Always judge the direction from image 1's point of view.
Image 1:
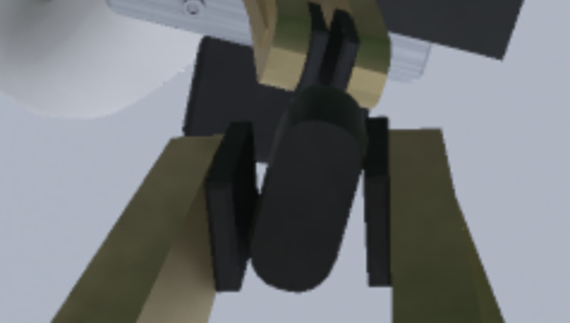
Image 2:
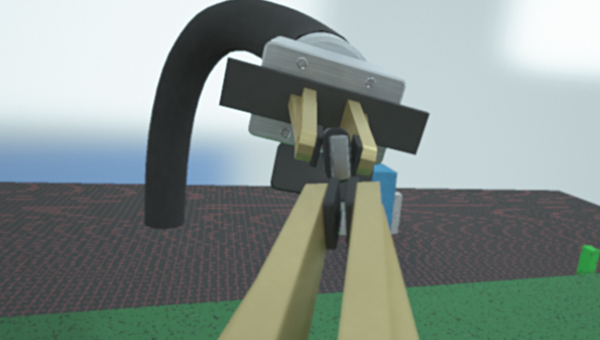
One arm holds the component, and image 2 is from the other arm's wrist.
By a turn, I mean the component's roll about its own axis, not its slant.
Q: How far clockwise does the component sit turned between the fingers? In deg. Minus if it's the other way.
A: 17.6
